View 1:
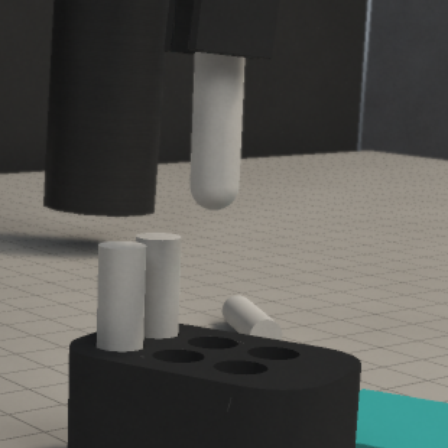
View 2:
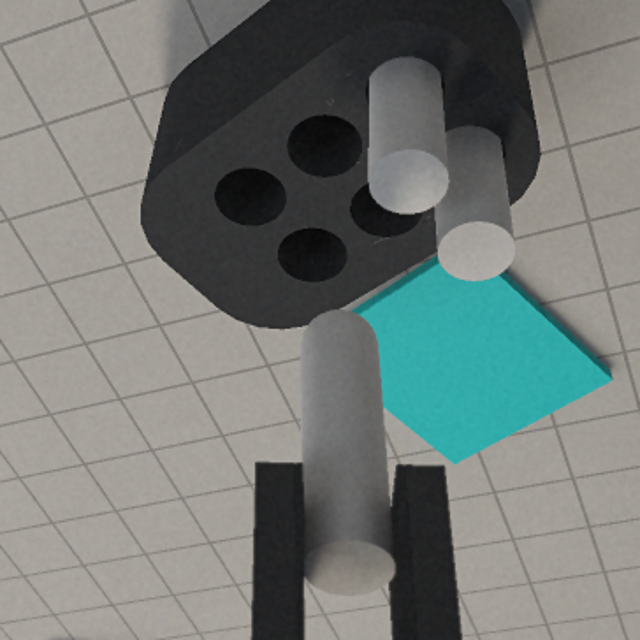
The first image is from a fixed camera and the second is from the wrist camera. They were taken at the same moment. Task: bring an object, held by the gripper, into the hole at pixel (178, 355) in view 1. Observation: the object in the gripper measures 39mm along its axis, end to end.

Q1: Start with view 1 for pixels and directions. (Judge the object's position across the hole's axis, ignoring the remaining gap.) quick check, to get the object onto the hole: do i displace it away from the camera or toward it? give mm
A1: toward the camera, 5.0 mm

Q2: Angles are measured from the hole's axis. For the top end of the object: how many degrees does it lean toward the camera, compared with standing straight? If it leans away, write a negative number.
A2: -3°

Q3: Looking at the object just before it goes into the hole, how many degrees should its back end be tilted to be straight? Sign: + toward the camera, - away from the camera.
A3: +3°

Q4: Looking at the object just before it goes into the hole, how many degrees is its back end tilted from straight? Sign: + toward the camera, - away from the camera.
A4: -3°

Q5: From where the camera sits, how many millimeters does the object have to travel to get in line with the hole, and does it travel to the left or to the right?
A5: 5.9 mm, to the left
